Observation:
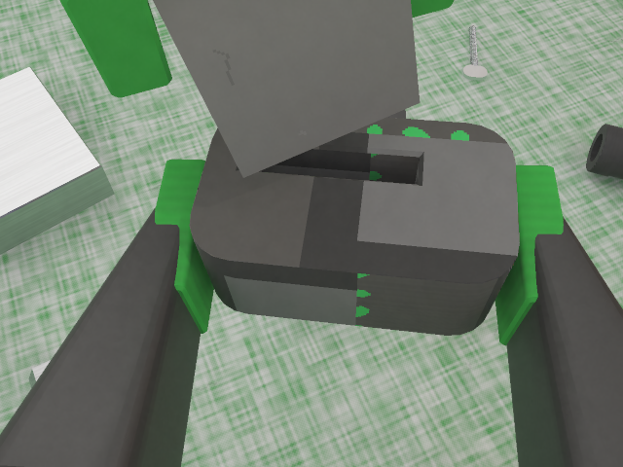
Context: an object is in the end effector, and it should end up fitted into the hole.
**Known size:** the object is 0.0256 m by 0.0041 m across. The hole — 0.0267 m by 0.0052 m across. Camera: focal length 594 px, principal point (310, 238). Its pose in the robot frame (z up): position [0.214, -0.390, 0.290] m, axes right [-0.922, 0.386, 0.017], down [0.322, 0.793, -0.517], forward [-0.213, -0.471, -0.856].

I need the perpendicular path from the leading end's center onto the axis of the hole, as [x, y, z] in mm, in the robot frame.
[-1.2, -2.1, 0.0]
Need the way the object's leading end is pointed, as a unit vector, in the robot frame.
[-0.21, 0.11, -0.97]
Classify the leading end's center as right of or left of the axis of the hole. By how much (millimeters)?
0.3 mm left
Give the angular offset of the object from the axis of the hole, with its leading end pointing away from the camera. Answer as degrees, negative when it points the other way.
-1
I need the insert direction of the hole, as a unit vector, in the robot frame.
[-0.06, 0.02, -1.00]
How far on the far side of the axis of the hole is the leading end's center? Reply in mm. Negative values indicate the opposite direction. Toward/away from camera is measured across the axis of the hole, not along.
-2.4
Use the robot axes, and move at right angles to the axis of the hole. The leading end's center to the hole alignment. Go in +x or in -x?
-x
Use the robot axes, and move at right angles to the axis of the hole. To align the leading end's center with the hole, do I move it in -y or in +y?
-y
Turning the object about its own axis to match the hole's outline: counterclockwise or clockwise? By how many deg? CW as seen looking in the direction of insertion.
28° clockwise
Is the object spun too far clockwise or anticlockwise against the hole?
anticlockwise
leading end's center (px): (326, 131)
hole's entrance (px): (329, 161)
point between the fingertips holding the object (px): (291, 4)
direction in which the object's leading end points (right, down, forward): [0.22, 0.52, 0.82]
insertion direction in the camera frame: [0.05, 0.52, 0.86]
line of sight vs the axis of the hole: 38°
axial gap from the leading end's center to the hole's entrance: 9.5 mm
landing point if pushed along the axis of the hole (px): (328, 174)
